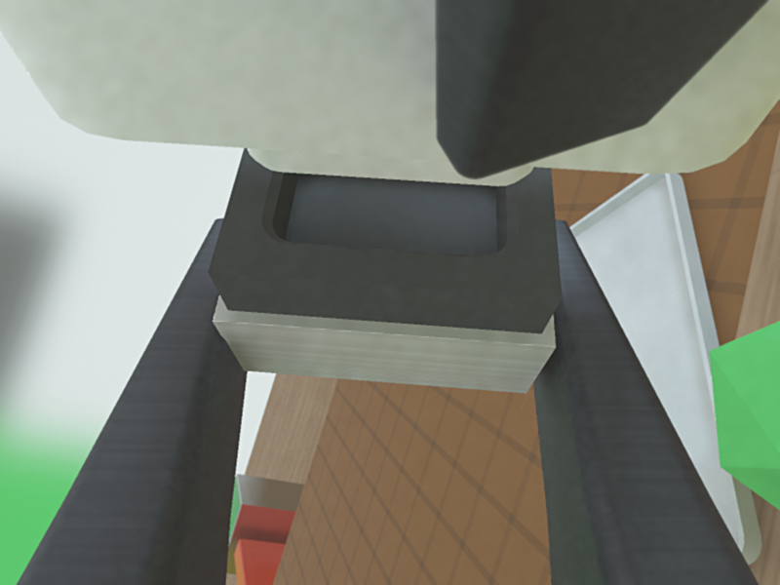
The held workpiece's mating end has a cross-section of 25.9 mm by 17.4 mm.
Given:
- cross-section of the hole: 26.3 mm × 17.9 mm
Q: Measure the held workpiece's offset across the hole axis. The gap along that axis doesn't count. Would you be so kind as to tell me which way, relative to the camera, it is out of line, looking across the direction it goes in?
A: Toward the camera
